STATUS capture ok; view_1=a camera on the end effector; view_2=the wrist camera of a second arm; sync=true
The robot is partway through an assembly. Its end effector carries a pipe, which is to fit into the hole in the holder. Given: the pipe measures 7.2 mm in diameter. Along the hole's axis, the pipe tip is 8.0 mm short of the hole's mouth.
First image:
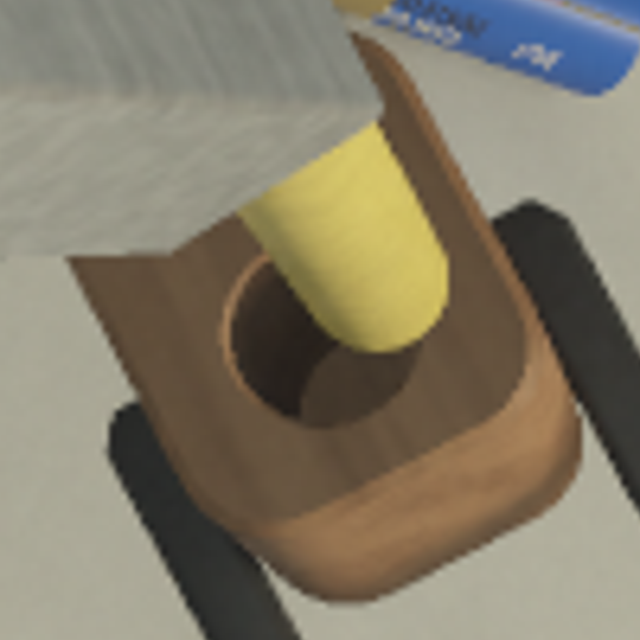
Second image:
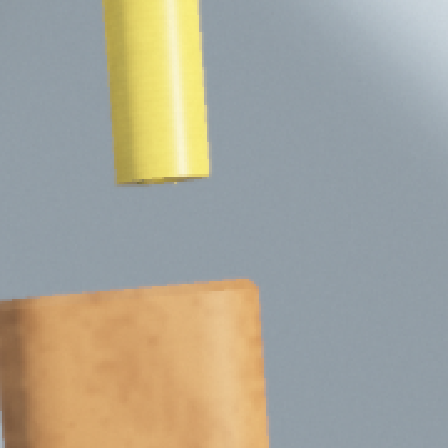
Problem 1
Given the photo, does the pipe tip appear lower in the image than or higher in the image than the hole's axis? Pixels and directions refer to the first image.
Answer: higher
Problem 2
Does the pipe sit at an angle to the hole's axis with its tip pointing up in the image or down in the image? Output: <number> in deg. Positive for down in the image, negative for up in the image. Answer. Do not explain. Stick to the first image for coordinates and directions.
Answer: 0
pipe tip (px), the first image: [377, 280]
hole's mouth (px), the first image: [322, 330]
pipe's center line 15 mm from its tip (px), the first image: [333, 210]
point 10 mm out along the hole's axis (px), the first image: [292, 289]
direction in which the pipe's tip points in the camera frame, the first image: [-0.05, 0.17, 0.98]
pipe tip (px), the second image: [162, 180]
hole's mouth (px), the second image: [121, 289]
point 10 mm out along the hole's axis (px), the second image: [111, 160]
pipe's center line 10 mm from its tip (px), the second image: [153, 47]
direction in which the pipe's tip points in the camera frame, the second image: [0.09, 0.99, 0.13]
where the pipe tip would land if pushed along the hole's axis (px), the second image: [170, 285]
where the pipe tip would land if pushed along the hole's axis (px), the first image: [397, 314]
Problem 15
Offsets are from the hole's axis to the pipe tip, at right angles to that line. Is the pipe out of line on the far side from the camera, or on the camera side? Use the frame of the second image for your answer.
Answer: On the camera side, 0.9 mm.
